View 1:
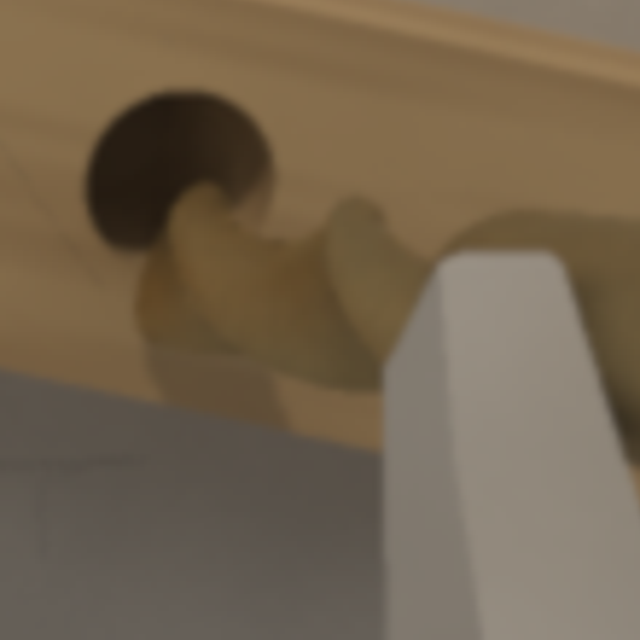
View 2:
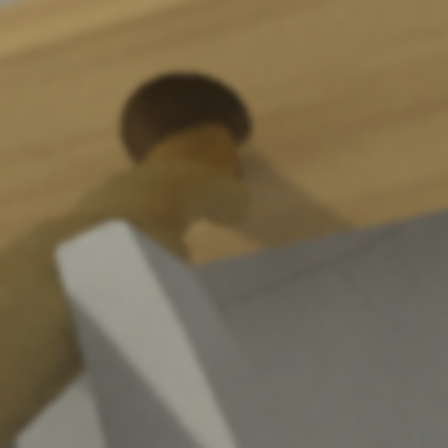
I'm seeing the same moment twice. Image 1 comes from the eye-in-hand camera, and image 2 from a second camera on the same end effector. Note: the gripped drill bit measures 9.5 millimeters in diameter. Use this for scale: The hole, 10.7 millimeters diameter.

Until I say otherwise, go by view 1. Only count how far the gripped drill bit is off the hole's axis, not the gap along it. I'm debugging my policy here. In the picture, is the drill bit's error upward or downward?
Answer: Downward
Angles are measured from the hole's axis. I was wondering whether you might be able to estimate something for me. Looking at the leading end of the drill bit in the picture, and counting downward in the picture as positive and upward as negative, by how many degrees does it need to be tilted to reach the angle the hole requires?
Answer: -11°
